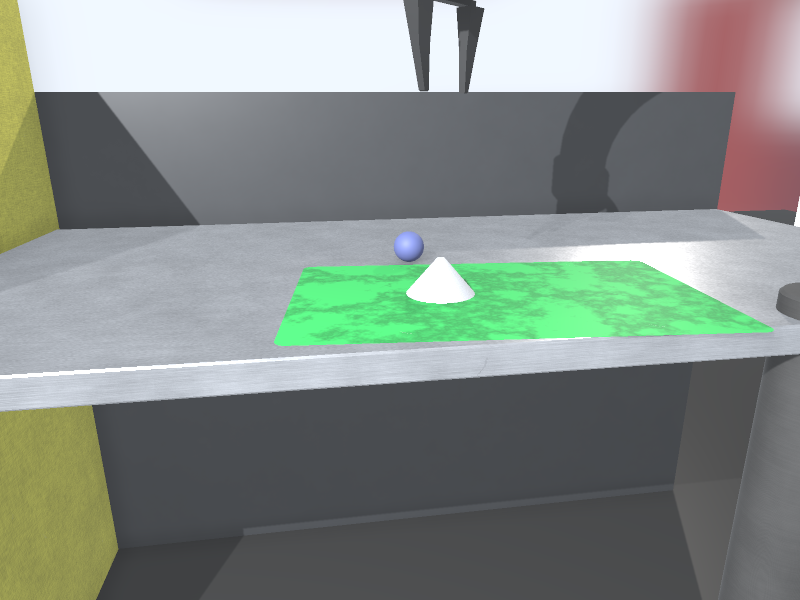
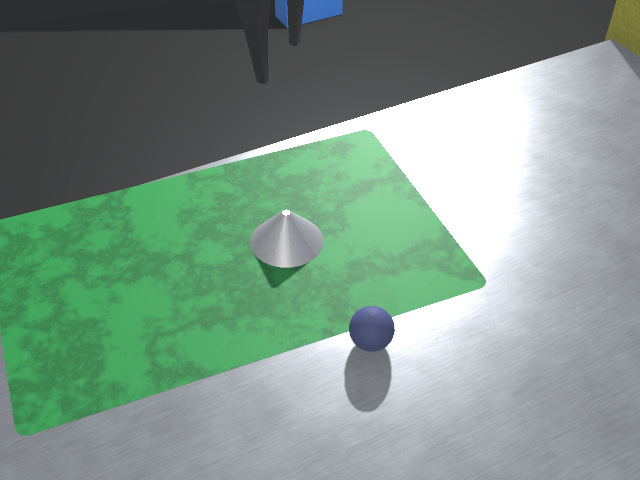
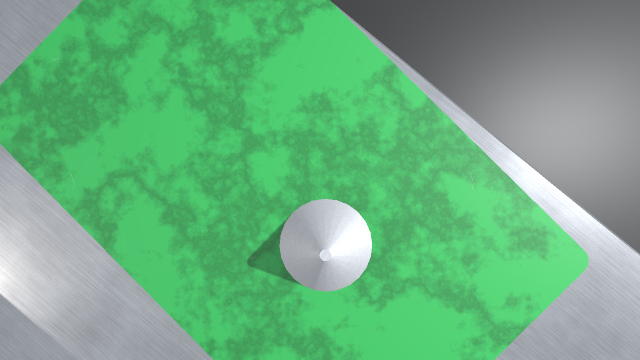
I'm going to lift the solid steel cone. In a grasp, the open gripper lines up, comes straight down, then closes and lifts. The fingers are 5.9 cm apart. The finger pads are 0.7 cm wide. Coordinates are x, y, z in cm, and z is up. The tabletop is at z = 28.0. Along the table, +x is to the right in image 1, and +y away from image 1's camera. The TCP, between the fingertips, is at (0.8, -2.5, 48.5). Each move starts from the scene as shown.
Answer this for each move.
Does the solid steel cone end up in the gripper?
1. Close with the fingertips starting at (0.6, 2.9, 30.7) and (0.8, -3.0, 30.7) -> No.
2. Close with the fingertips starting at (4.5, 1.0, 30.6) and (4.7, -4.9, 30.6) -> No.
